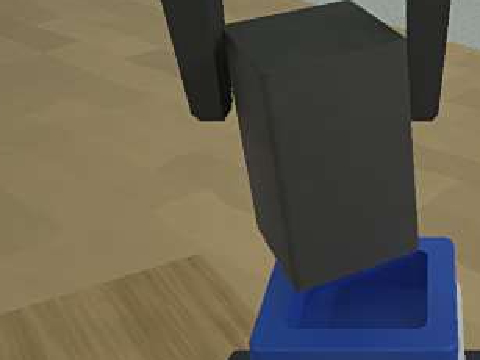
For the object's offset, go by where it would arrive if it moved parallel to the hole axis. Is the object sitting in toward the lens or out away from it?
out
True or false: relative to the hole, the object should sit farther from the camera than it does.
False
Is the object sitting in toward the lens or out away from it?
out
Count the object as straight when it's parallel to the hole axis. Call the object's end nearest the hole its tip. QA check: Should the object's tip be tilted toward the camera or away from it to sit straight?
The tip should be tilted 4° toward the camera.
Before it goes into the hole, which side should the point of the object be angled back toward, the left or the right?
It should be angled back toward the left.
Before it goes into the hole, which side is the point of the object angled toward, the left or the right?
It's angled toward the right.
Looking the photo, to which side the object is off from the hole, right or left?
Left
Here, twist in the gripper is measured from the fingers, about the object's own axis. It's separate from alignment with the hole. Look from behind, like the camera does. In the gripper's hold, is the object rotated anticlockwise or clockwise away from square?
It's rotated anticlockwise by 28 degrees.
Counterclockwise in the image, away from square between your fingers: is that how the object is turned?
Yes
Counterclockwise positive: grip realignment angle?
-28°
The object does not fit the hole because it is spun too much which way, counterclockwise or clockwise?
counterclockwise
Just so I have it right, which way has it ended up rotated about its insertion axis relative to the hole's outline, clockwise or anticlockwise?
Anticlockwise
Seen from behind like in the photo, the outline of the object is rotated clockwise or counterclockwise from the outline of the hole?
counterclockwise
